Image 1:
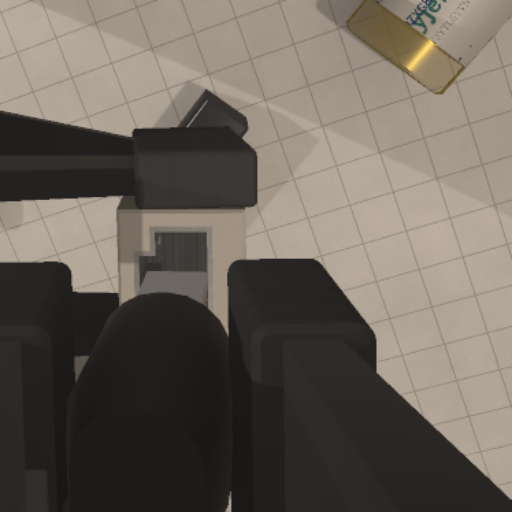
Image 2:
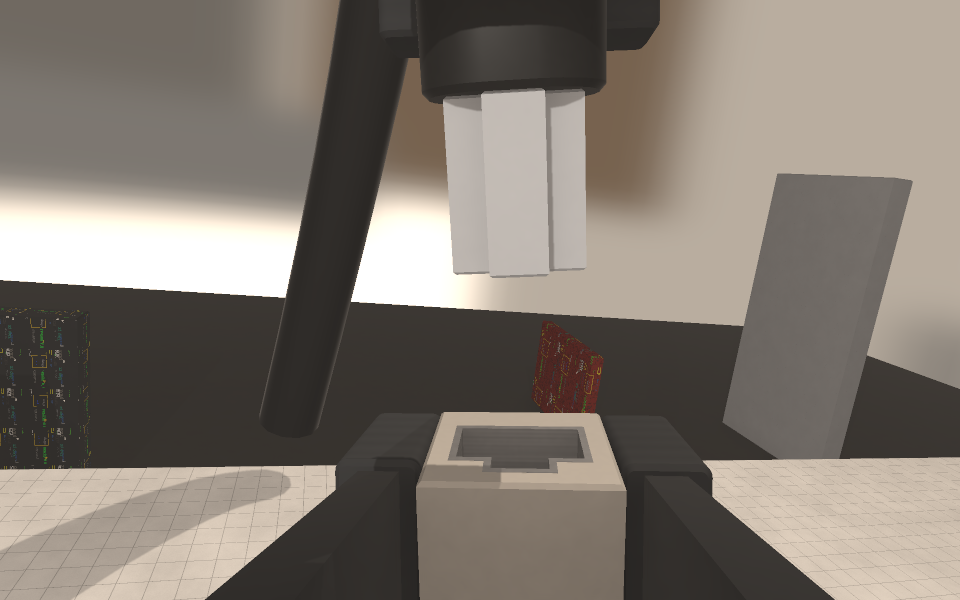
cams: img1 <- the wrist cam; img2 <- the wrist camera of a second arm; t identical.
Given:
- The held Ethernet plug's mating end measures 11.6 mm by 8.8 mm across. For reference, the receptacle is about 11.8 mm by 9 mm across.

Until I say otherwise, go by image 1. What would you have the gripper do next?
Tilt the held Ethernet plug's tail end 3 degrees right, pivoting on its leading end. Then push it straight in.
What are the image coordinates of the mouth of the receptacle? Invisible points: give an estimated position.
(181, 275)
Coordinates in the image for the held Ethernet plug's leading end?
(178, 321)
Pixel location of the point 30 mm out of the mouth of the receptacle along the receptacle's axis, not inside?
(174, 368)
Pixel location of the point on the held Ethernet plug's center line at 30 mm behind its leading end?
(147, 450)
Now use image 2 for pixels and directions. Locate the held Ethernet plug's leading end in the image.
(519, 266)
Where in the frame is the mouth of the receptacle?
(519, 442)
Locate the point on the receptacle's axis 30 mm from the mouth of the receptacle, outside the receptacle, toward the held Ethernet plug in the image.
(519, 125)
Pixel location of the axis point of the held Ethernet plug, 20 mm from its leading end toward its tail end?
(511, 34)
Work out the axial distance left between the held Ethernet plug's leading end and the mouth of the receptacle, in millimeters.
17.4 mm
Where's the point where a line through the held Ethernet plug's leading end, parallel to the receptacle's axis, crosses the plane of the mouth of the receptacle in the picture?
(519, 442)
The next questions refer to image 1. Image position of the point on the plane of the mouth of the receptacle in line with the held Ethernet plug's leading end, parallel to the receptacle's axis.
(181, 275)
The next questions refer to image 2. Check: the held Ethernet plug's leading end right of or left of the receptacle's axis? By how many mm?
0.0 mm
